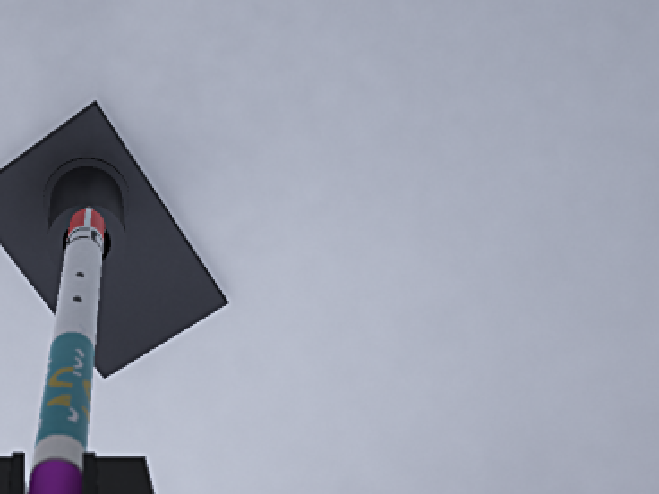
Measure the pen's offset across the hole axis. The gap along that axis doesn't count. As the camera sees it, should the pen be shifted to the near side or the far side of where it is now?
the far side

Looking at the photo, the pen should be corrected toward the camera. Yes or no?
No

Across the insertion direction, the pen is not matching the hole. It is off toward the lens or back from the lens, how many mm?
Toward the lens, 10 mm.

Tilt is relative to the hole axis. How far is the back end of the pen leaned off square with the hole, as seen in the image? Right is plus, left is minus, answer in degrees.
-3°

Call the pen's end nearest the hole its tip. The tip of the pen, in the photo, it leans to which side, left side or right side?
right

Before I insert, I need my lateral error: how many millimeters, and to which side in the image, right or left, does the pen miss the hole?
1 mm, right

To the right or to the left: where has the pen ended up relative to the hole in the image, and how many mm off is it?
To the right, 1 mm

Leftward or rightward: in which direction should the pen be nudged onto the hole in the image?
Leftward
